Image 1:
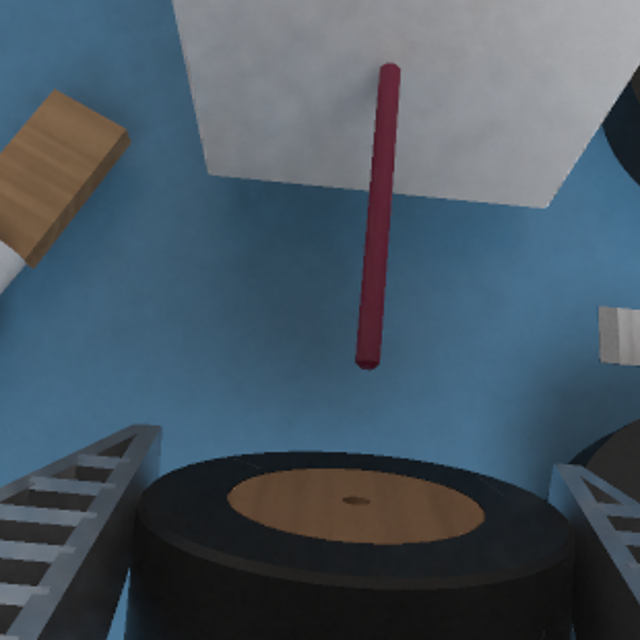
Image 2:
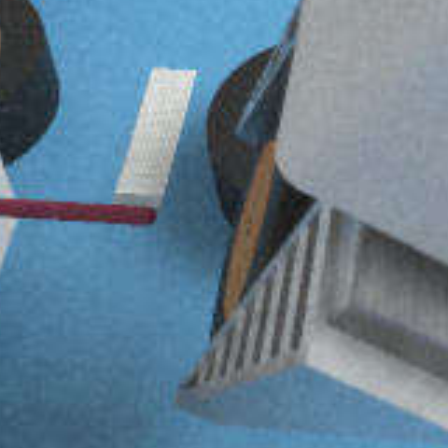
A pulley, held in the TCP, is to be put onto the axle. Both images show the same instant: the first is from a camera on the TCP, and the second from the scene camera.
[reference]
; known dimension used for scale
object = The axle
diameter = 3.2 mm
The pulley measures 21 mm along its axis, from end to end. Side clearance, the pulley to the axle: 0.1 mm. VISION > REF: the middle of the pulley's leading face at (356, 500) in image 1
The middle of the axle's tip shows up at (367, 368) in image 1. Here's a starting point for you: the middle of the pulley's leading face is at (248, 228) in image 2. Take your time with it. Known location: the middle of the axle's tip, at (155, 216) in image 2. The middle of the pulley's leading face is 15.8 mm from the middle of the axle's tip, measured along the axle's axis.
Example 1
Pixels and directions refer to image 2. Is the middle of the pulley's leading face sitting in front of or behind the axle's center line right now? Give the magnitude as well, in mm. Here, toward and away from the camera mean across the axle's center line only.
behind, 1 mm
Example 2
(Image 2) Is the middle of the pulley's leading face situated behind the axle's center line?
yes
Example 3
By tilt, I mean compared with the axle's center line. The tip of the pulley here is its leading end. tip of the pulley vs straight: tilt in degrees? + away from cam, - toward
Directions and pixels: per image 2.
-17°
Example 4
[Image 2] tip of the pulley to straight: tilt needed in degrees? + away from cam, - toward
+17°
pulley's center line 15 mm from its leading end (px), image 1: (347, 628)
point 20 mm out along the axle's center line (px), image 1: (354, 536)
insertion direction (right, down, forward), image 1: [0.08, -0.90, 0.44]
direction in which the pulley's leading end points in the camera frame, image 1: [0.07, -0.99, 0.10]
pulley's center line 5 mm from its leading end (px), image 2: (277, 235)
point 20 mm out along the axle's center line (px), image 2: (272, 223)
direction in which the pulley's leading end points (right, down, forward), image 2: [-0.95, -0.27, -0.14]
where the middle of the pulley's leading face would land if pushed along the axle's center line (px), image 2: (156, 222)
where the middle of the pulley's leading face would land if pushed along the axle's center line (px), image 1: (366, 371)
